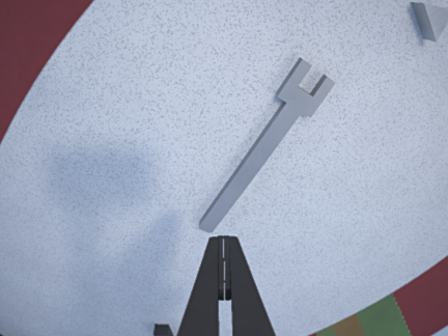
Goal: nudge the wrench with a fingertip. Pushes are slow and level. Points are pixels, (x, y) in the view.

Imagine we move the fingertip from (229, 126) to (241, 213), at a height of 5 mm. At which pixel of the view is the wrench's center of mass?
(260, 151)

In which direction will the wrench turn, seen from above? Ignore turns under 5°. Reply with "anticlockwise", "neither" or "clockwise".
anticlockwise
